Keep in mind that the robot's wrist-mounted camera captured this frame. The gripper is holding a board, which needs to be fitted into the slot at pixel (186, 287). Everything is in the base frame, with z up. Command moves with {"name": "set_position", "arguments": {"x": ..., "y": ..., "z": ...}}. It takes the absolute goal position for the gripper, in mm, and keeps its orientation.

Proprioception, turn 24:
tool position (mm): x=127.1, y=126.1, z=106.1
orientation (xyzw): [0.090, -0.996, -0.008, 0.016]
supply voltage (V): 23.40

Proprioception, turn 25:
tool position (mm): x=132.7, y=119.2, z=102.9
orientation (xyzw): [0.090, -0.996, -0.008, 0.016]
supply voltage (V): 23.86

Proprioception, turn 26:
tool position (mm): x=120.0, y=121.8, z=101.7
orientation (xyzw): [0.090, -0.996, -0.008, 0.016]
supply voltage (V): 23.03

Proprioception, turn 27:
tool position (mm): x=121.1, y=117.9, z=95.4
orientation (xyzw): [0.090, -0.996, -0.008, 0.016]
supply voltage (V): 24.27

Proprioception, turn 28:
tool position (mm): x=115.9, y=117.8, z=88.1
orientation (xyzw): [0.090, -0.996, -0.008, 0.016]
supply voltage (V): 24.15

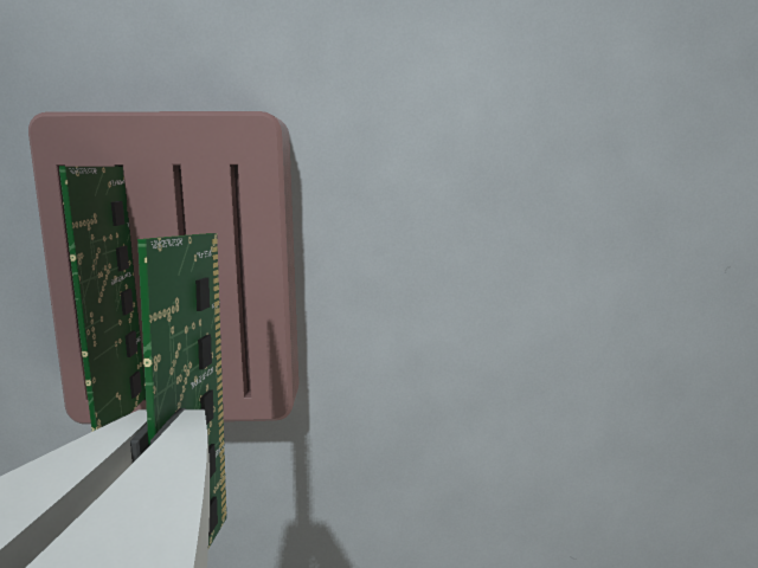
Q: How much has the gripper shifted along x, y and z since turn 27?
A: x=-5.2, y=-0.1, z=-7.3
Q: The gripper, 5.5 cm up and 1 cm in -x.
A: {"name": "set_position", "arguments": {"x": 105.9, "y": 117.8, "z": 143.1}}
